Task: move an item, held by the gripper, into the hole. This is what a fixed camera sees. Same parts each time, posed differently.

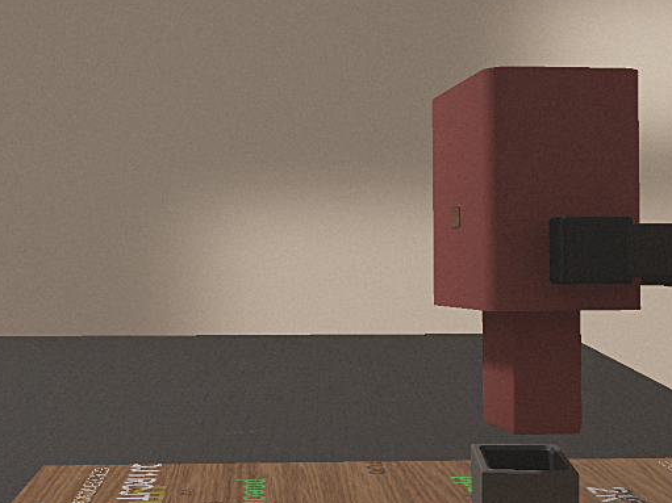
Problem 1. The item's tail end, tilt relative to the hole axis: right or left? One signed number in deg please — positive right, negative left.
0
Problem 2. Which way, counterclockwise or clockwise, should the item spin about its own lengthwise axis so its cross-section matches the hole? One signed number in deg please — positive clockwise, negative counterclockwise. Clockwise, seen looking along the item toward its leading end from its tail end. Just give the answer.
12
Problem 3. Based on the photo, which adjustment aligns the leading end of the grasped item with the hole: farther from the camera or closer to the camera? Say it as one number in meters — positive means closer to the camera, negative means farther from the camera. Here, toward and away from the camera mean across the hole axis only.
-0.002
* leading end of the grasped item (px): [530, 427]
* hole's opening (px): [521, 456]
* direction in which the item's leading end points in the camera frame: [0.01, 1.00, -0.02]

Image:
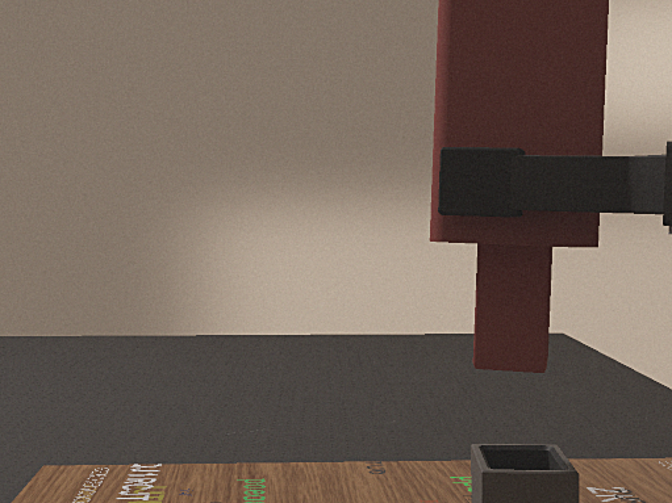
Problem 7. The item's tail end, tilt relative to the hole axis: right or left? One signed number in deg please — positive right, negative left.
2
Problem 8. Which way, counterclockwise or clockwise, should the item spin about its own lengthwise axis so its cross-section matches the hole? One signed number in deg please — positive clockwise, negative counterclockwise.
-9
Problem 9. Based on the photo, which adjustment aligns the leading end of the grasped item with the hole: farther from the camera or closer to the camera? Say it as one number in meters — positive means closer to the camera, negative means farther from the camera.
-0.008
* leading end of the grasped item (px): [511, 364]
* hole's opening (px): [521, 456]
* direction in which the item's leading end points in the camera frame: [-0.03, 1.00, 0.04]

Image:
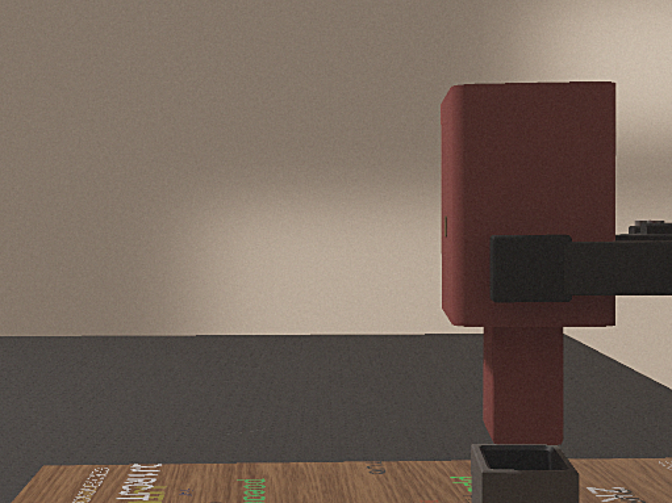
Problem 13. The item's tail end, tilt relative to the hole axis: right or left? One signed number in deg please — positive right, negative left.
0
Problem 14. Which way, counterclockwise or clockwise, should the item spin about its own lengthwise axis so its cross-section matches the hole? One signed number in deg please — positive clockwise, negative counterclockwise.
0
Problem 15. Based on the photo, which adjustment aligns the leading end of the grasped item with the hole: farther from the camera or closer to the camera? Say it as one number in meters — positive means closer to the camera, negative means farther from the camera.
0.000
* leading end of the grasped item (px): [521, 434]
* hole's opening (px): [521, 456]
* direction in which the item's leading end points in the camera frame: [0.01, 1.00, 0.04]
